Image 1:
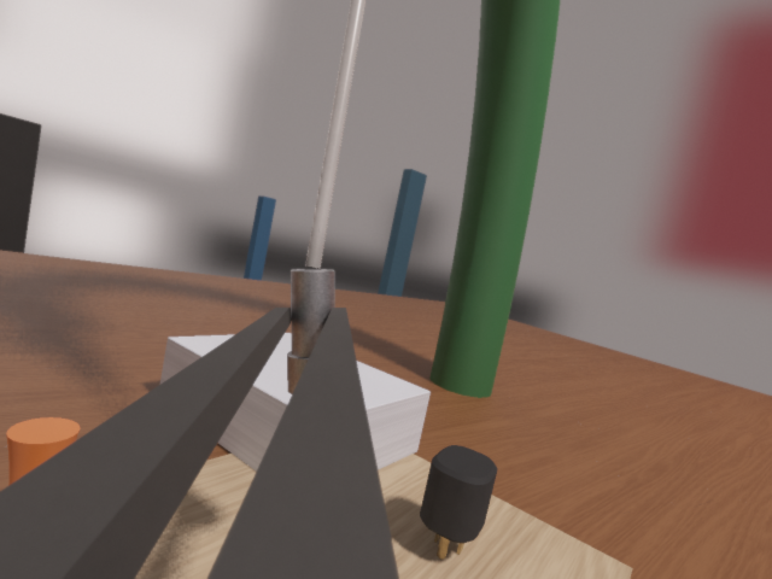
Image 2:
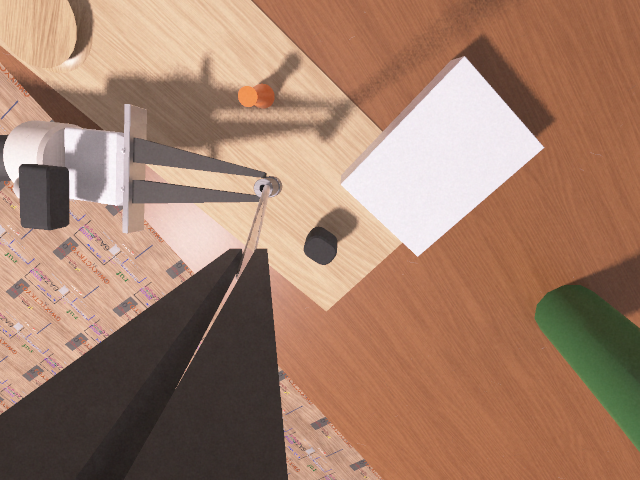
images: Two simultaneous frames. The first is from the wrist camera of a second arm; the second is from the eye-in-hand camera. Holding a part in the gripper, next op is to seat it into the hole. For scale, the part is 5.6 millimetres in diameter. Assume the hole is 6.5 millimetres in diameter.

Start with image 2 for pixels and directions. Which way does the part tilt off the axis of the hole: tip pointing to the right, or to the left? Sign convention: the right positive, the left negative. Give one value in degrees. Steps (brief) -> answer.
Tip at (266, 188)
50 mm back along its center line: (262, 203)
If it were straight, that would be at (253, 191)
The difference has a component of 8.4 px to the right
At about 1.45 px/mm, that's 8.4 / 1.45 = 5.8 mm
Its tail end leans asin(5.8 / 50) = 7° that way, so its tip points to the left
So: -7

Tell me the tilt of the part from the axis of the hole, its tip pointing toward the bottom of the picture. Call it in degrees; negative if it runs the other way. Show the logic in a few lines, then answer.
Tip at (266, 188)
50 mm back along its center line: (262, 203)
If it were straight, that would be at (253, 191)
The difference has a component of 12.0 px toward the bottom of the picture
At about 1.46 px/mm, that's 12.0 / 1.46 = 8.2 mm
Its tail end leans asin(8.2 / 50) = 9° that way, so its tip points toward the top of the picture
So: -9

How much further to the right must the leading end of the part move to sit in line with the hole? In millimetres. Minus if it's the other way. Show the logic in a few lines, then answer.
Tip at (266, 188), hole at (263, 188)
Gap along the axis ≈ 0.7 mm
Pushed straight in, it lands at (267, 188)
Its miss has a component of 3.9 px to the right
Scale that way ≈ 1.21 px/mm
Offset = 3.9 / 1.21 = 3.2 mm
So: -3.2
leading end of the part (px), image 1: (312, 267)
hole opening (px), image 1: (312, 269)
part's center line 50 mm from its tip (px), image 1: (334, 139)
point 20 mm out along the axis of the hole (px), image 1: (312, 215)
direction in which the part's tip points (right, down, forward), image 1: [-0.16, 0.99, -0.05]
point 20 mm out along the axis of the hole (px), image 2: (258, 189)
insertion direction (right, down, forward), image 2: [0.04, -0.18, 0.98]
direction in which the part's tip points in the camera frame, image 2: [-0.08, -0.34, 0.94]
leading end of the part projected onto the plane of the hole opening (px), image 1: (312, 269)
